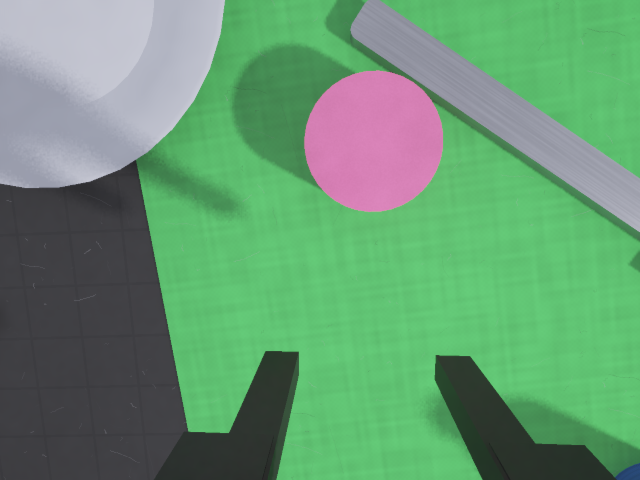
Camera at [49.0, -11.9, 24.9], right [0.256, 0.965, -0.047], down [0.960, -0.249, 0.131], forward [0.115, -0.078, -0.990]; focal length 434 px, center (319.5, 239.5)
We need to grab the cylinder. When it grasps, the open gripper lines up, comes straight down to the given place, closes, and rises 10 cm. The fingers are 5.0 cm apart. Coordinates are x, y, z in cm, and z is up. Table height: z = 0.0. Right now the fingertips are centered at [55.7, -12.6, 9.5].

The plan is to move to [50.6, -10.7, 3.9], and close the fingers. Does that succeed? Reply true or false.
false
